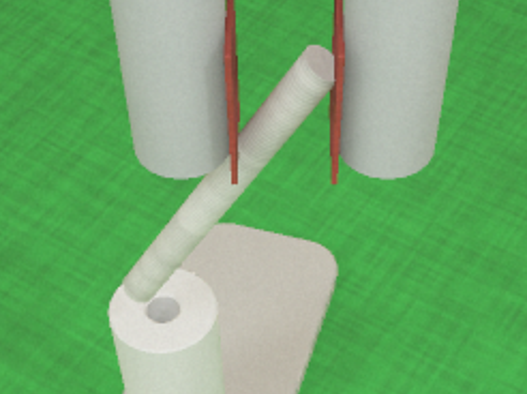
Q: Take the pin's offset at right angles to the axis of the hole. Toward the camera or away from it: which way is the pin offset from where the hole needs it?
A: Toward

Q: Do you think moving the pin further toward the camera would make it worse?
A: Yes

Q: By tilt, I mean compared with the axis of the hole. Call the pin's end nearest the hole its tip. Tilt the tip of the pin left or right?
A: Right

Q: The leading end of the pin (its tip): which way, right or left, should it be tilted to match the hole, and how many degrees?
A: Right, 30°

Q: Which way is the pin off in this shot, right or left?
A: It's off to the left.

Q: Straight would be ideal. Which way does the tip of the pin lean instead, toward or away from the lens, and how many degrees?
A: Away from the lens, 11°

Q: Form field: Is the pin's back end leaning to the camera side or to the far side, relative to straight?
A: The back end leans 11° to the camera side.

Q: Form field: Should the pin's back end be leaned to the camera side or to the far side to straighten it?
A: The back end should be leaned 11° to the far side.
